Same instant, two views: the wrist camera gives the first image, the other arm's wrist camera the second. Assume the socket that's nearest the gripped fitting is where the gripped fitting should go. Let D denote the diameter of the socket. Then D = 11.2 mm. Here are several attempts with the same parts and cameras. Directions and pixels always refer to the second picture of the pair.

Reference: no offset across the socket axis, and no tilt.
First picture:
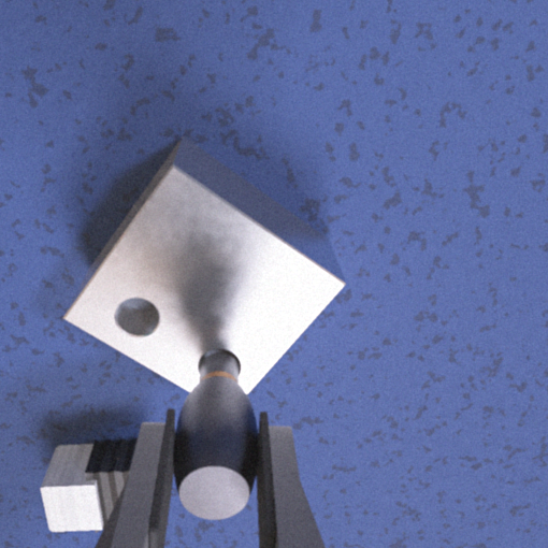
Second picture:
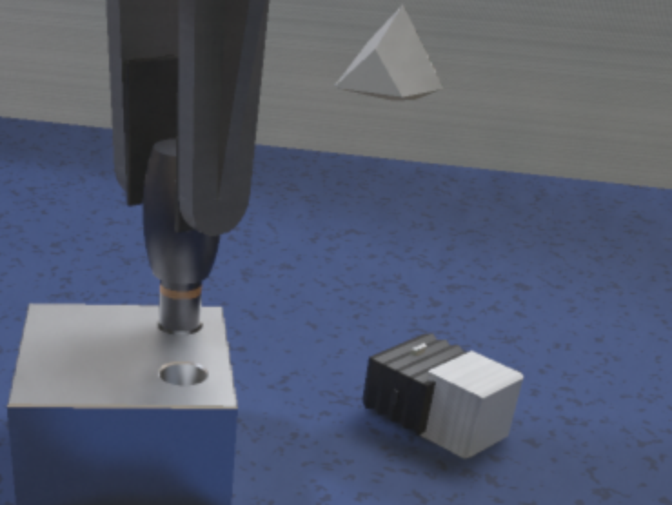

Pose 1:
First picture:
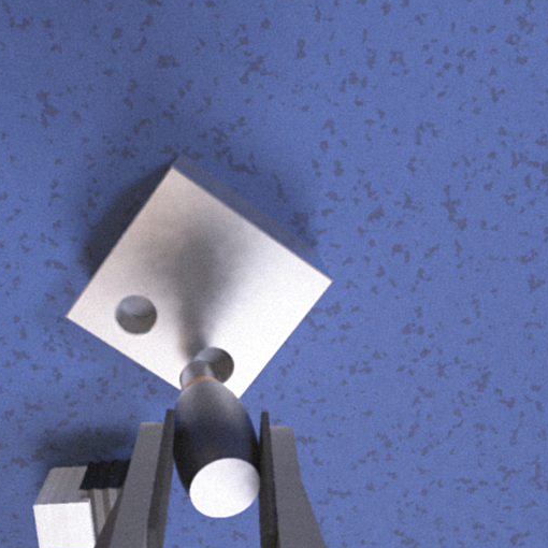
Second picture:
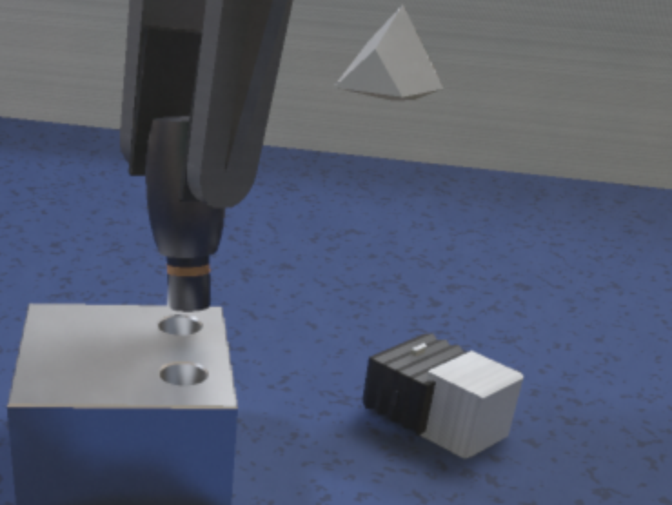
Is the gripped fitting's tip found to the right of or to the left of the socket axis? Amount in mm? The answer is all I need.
Right, 2.3 mm
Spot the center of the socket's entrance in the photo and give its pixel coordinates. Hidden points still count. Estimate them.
(179, 324)
